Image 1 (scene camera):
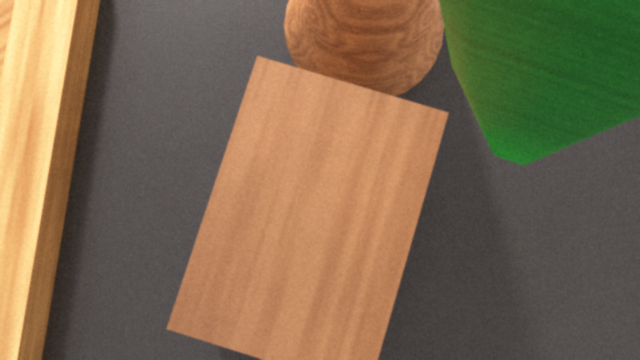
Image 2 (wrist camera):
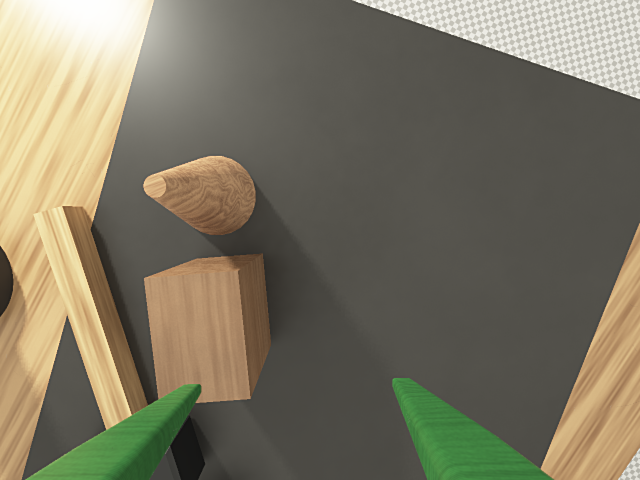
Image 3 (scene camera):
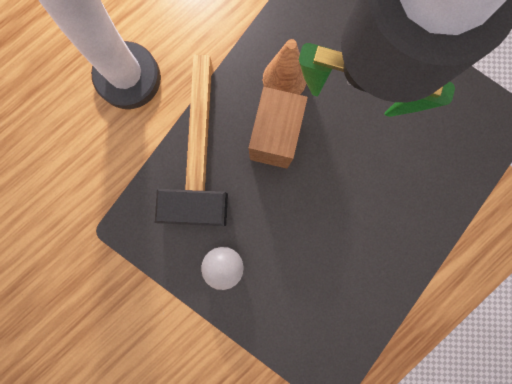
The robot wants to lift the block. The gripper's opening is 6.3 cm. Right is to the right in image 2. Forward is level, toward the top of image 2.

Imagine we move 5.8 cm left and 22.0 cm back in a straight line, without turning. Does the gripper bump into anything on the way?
No.
